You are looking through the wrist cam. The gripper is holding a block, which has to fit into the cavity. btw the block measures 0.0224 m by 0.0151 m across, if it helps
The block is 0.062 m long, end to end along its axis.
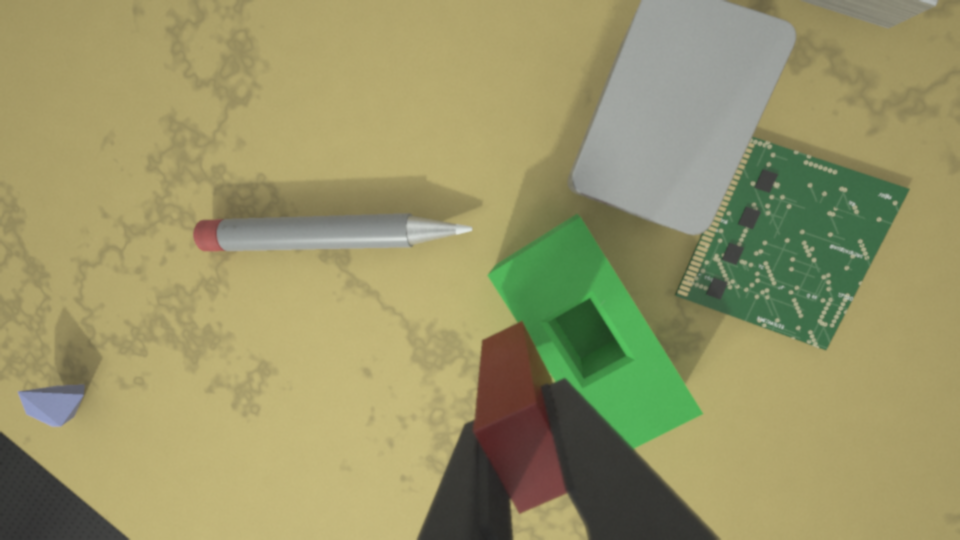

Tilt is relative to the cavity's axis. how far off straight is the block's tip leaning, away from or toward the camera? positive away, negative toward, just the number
-2°
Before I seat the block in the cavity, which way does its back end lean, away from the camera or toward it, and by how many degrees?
Away from the camera, by 2 degrees.
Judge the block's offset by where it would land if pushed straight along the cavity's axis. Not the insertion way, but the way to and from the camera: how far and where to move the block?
3.8 mm closer to the camera
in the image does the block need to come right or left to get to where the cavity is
right
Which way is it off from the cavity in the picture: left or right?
Left
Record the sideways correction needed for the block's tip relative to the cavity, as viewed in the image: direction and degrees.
Right, 6°
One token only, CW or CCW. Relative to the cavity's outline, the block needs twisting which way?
CCW
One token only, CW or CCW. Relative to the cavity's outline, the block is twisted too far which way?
CW
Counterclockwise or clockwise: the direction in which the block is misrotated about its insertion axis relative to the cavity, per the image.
clockwise
